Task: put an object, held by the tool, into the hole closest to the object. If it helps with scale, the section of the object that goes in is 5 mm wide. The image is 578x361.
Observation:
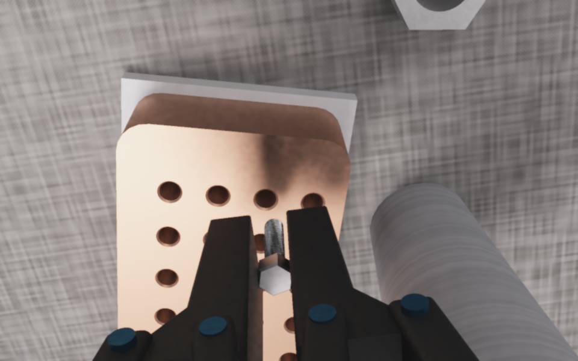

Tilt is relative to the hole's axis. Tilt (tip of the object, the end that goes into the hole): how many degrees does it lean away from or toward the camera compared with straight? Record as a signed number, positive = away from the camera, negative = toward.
2°
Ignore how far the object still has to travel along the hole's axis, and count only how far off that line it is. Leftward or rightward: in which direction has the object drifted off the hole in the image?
Rightward
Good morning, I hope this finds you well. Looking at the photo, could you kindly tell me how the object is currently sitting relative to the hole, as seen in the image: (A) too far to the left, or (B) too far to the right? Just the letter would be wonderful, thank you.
B
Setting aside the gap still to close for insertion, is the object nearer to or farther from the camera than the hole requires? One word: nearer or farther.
farther
